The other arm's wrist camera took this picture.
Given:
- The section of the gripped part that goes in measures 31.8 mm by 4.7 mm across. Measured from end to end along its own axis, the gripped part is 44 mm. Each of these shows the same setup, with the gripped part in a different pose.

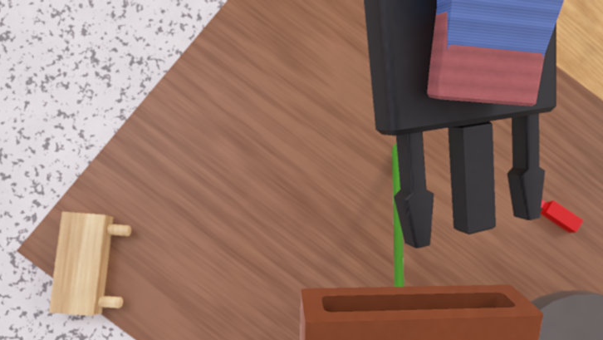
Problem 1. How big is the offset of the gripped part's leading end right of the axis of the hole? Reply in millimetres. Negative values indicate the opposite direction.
8.3

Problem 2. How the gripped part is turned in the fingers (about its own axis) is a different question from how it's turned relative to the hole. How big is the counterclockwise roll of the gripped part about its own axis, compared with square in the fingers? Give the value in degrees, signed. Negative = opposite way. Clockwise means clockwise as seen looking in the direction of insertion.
15

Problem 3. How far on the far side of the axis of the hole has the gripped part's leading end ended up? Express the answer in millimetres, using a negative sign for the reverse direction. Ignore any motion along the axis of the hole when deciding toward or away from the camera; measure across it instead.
16.5
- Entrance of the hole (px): [419, 301]
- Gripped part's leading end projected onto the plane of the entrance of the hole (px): [469, 272]
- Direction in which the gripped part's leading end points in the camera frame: [0.11, 0.96, 0.26]

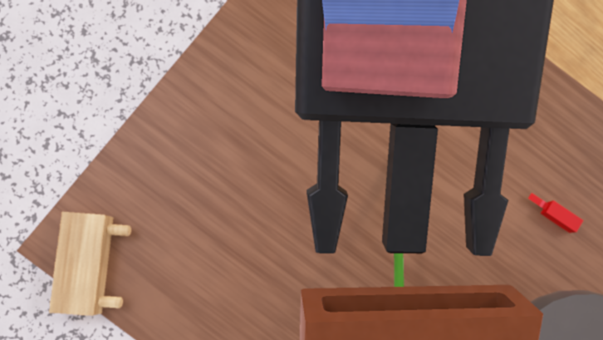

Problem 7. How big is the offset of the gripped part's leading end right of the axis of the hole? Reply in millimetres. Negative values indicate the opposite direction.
-3.4

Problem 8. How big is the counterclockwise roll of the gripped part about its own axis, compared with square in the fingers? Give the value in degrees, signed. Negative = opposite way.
23

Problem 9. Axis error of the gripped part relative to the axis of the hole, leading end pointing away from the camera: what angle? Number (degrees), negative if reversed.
0

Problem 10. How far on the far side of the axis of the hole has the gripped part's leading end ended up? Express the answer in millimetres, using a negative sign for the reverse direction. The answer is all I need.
-1.3
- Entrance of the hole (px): [419, 301]
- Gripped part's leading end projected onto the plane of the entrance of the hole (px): [398, 302]
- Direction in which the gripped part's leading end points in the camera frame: [-0.05, 0.96, 0.29]

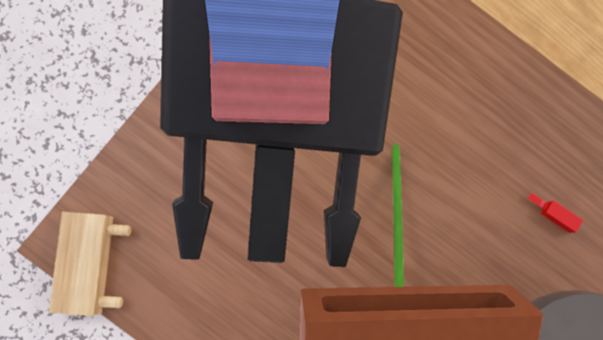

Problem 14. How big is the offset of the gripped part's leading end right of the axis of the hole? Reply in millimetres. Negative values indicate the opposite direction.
-26.9

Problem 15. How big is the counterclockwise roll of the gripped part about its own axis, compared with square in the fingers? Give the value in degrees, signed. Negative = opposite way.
-1

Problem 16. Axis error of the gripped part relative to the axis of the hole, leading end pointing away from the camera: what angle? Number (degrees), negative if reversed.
-1

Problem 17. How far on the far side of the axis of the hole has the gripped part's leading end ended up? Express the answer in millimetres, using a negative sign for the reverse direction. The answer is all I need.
5.4
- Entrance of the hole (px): [419, 301]
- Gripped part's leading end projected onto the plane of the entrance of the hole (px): [265, 281]
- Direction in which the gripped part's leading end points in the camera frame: [-0.12, 0.95, 0.28]

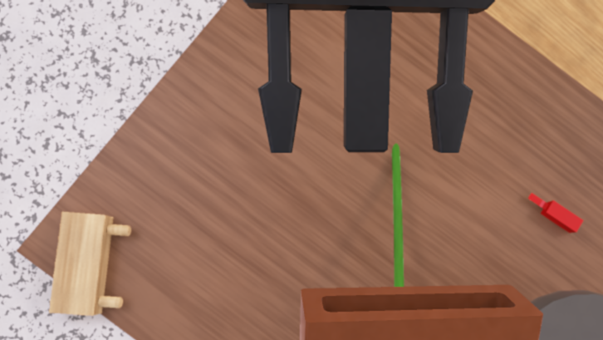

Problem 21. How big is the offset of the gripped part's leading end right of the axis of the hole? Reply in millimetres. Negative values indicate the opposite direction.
-10.6

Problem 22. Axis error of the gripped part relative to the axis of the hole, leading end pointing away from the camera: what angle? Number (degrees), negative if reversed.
-1

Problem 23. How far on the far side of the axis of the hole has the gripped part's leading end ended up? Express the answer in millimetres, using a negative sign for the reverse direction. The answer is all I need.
-1.6
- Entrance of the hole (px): [419, 301]
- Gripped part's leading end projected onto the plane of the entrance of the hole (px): [356, 299]
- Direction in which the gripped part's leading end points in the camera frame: [-0.01, 0.97, 0.26]

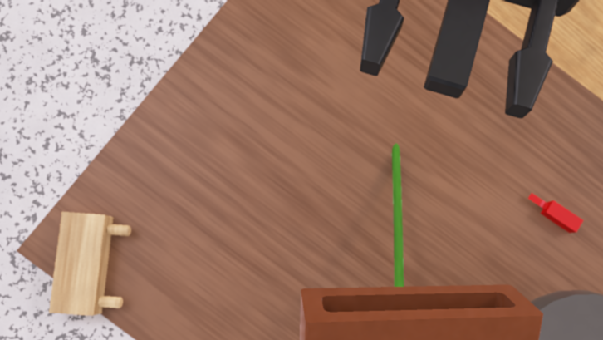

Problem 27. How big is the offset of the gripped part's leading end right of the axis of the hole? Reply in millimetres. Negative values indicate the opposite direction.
0.6

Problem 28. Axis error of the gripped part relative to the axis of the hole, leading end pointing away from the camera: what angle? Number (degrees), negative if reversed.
-27

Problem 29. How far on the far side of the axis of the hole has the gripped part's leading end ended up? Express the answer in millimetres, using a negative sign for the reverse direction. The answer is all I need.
7.8
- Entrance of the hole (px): [419, 301]
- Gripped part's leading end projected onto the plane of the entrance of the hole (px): [424, 283]
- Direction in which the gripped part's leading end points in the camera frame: [-0.28, 0.95, -0.15]

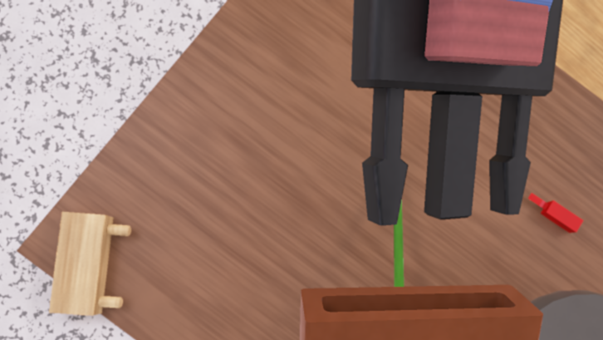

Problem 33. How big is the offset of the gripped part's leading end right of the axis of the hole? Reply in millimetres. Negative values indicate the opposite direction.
3.2

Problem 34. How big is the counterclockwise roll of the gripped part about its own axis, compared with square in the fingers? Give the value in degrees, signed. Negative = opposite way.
0

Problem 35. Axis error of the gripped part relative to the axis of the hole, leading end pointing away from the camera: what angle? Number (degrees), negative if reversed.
-3

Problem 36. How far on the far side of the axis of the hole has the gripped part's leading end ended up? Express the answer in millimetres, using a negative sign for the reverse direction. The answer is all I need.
4.5
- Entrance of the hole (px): [419, 301]
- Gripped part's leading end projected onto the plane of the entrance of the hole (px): [438, 293]
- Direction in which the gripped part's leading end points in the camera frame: [-0.03, 0.97, 0.23]

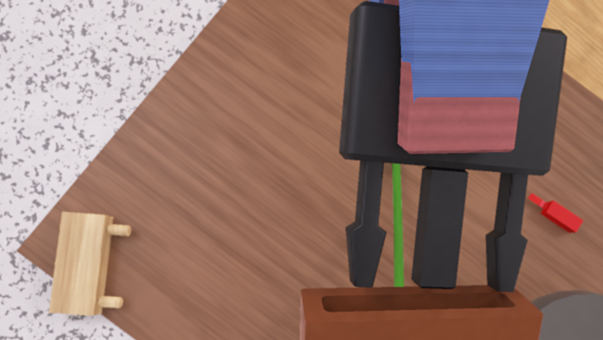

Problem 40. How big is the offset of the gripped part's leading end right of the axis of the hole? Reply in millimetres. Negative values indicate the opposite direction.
2.0

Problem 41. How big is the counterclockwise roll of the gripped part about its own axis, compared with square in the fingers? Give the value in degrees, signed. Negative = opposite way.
1

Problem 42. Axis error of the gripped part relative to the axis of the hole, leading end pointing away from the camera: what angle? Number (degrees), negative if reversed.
-10

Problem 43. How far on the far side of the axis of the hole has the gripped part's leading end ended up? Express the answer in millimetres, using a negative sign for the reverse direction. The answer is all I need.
2.5
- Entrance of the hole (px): [419, 301]
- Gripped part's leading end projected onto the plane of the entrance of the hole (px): [431, 297]
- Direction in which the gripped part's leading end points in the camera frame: [-0.08, 0.99, 0.12]

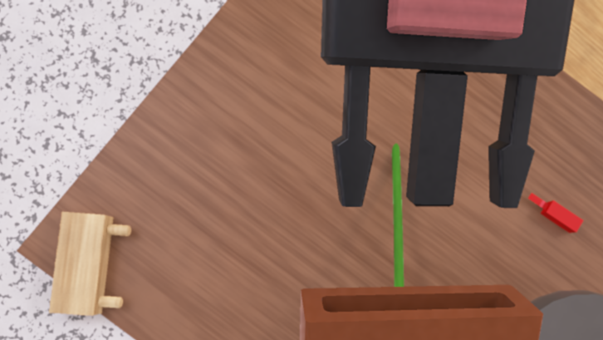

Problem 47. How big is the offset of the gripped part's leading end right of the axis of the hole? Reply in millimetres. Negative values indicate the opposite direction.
0.0

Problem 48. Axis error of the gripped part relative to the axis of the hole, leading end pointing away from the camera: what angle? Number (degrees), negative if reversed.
0

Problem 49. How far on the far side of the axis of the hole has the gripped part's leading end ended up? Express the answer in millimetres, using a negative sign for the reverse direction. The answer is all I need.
0.0
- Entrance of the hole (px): [419, 301]
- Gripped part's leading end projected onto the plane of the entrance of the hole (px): [419, 301]
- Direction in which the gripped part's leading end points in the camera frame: [-0.05, 0.96, 0.29]
